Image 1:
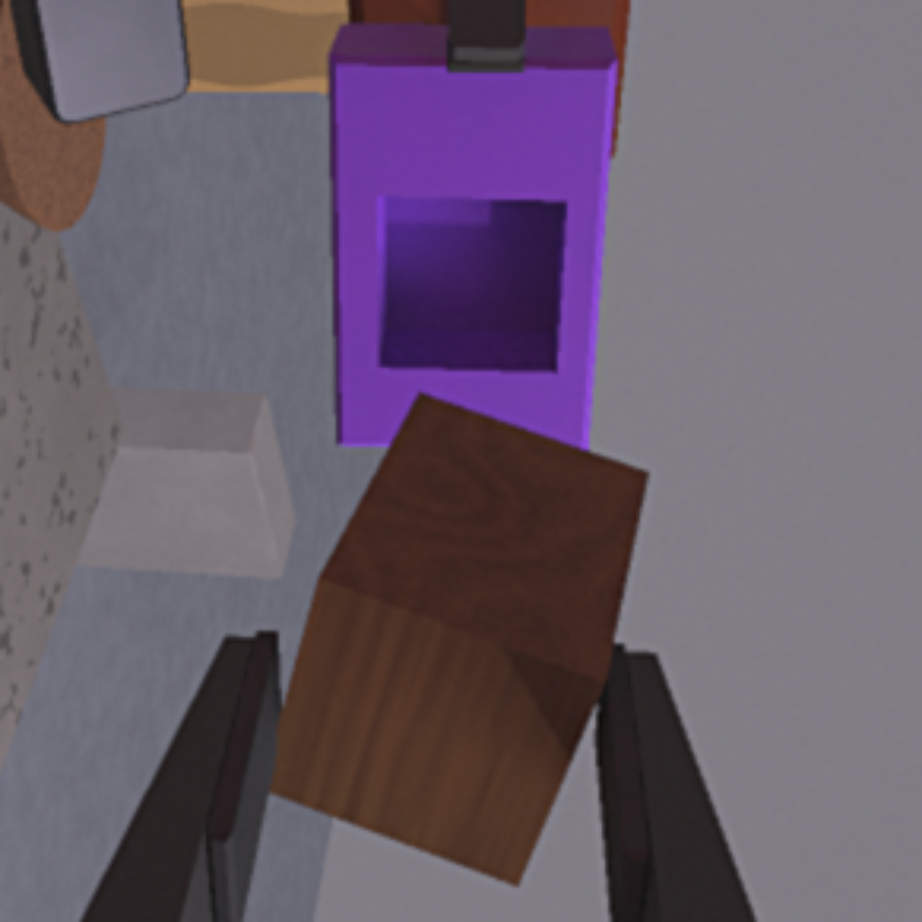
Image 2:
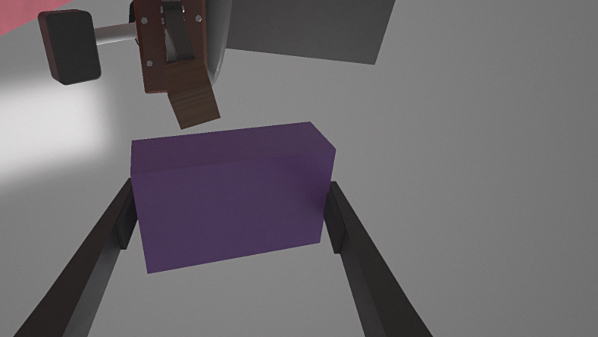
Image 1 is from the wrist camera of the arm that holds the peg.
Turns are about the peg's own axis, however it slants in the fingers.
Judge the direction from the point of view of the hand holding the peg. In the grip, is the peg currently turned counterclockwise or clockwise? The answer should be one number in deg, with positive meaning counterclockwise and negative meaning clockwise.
-14
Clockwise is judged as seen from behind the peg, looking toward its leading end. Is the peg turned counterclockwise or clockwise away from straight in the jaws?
Clockwise
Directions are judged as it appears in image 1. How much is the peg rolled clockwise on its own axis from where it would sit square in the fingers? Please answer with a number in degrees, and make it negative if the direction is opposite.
14
